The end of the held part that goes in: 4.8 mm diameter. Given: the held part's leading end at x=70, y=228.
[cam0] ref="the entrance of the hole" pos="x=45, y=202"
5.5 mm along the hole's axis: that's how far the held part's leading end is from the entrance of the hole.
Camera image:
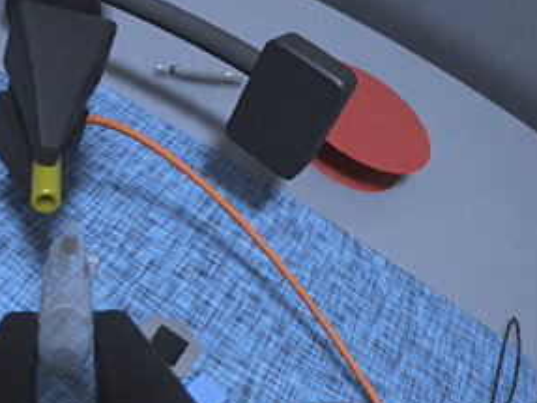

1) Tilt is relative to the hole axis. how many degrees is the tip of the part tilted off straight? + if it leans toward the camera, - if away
-20°
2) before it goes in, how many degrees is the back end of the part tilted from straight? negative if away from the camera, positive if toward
+20°
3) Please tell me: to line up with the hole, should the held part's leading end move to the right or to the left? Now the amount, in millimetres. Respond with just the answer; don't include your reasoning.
6.8 mm left
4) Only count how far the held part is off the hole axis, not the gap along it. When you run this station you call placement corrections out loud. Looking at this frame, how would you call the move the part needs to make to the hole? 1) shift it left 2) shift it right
1
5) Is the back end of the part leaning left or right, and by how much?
Left, 2°
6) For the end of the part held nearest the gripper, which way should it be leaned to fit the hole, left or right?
right
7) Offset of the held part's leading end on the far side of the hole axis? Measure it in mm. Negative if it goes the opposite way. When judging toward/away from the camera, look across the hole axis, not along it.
4.8
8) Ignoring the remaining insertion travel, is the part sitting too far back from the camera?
Yes.
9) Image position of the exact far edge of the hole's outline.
x=46, y=209
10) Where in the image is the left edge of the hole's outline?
x=36, y=202
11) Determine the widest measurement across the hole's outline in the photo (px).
19
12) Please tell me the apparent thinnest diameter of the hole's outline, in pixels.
15
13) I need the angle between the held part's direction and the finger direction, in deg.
24
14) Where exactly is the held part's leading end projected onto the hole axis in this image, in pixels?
x=45, y=215
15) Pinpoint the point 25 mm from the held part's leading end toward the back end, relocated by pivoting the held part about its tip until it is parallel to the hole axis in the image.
x=71, y=296
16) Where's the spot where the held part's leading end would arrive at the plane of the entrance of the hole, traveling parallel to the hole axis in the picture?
x=69, y=215
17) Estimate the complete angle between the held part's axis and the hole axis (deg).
20
